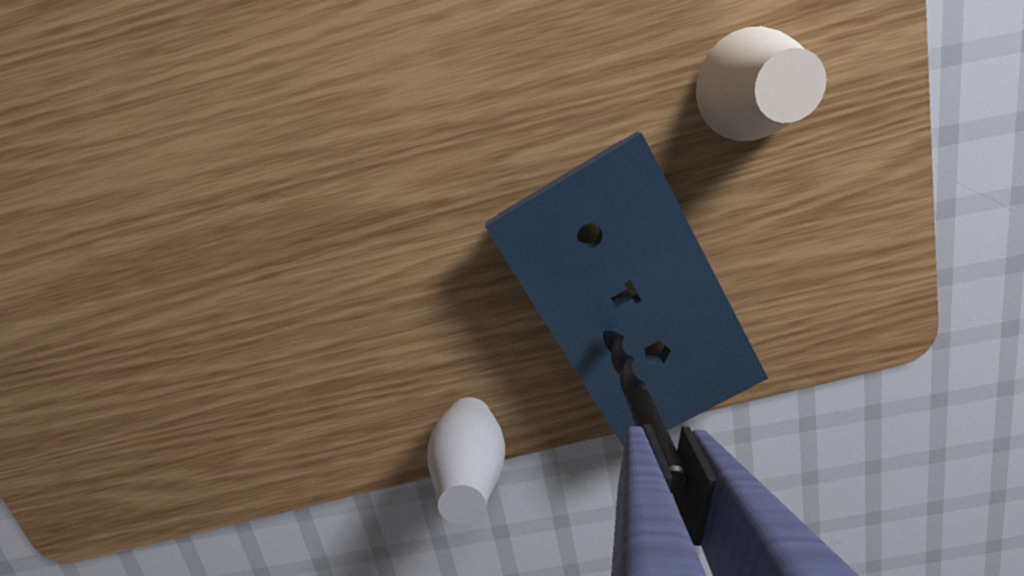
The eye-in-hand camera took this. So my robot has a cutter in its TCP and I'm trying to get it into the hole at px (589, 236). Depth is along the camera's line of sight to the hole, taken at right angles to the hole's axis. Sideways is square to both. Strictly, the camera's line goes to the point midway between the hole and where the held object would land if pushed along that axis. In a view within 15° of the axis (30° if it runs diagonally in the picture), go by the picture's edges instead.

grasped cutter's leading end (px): [612, 335]
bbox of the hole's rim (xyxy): [577, 223, 602, 248]
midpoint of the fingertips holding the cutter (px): [660, 456]
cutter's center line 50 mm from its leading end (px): [644, 413]
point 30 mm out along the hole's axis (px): [606, 263]
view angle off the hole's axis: 16°
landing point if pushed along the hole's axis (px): [610, 331]
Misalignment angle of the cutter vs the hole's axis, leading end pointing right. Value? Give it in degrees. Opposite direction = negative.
+1
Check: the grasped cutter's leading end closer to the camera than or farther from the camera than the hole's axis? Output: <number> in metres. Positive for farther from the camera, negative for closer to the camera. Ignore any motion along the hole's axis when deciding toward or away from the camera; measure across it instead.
+0.032
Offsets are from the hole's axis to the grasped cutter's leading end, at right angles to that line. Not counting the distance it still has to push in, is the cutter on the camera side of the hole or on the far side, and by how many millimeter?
On the far side, 32 mm.
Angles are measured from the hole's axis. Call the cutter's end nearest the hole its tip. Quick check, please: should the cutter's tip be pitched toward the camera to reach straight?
Yes
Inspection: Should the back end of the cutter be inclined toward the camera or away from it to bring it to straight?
The back end should be inclined 2° away from the camera.
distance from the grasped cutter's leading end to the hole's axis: 0.033 m
